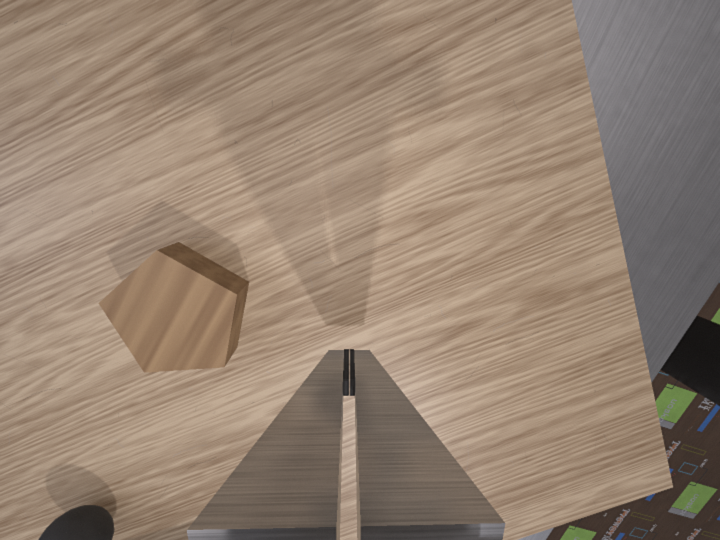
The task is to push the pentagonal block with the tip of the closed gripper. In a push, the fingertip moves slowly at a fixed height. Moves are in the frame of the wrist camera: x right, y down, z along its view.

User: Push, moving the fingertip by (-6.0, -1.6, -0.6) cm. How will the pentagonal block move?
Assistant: It slides along with almost no turn.

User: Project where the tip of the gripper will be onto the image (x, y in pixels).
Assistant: (217, 324)

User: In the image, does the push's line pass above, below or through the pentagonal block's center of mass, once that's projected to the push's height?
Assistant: Through it

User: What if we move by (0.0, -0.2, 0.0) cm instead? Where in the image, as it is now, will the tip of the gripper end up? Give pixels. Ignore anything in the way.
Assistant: (349, 352)

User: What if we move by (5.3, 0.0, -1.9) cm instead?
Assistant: (473, 368)

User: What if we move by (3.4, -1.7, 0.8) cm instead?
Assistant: (417, 317)

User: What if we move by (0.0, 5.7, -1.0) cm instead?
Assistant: (348, 489)
